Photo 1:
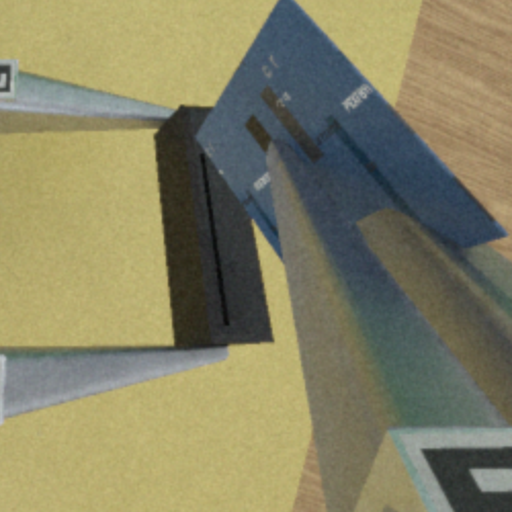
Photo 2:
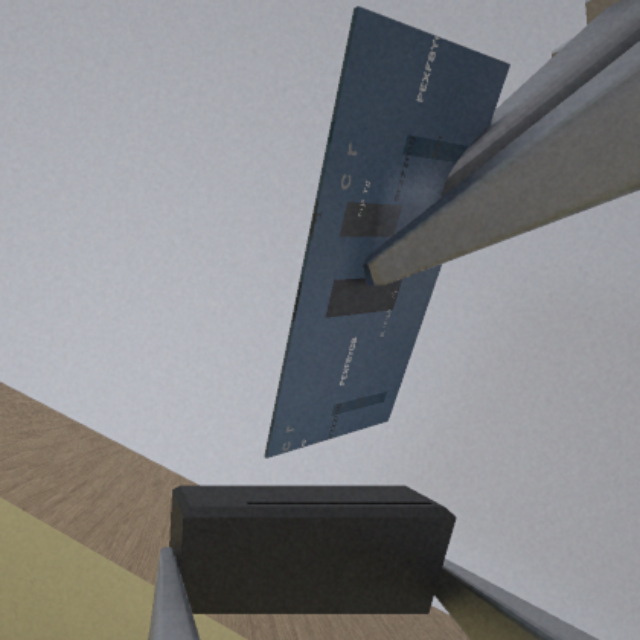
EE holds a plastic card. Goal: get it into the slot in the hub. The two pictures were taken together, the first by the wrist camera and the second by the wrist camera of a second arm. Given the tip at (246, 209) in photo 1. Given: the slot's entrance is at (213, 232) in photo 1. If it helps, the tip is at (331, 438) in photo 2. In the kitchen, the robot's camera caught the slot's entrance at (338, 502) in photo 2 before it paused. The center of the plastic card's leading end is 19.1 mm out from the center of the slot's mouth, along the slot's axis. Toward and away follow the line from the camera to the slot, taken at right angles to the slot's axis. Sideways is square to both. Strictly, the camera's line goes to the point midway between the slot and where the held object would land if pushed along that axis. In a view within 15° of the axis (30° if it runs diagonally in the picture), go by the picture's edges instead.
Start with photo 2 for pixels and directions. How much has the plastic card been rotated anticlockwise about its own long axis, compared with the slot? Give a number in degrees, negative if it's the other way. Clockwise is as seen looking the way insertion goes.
28
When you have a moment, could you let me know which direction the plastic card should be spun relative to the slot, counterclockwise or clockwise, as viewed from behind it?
Clockwise
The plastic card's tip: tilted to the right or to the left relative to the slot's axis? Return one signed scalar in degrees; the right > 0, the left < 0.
-5
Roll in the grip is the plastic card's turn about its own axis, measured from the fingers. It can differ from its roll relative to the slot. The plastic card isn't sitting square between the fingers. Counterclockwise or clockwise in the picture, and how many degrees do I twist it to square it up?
Clockwise, 28°
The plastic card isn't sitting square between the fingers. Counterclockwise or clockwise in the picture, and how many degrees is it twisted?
Counterclockwise, 28°
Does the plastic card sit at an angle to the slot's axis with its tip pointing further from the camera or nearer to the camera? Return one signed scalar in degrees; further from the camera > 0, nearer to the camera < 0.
8
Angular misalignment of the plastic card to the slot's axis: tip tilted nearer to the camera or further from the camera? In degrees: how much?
further, 8°
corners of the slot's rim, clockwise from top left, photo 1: (199, 154), (204, 155), (229, 323), (223, 323)
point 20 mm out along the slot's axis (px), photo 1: (239, 220)
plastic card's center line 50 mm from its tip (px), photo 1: (307, 159)
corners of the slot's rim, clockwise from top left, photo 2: (247, 501), (426, 501), (431, 504), (249, 504)
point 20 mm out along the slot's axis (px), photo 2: (350, 438)
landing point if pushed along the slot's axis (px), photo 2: (321, 498)
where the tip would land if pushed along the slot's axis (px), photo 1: (221, 222)
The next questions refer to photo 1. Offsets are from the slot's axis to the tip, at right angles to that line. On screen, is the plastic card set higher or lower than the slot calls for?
higher
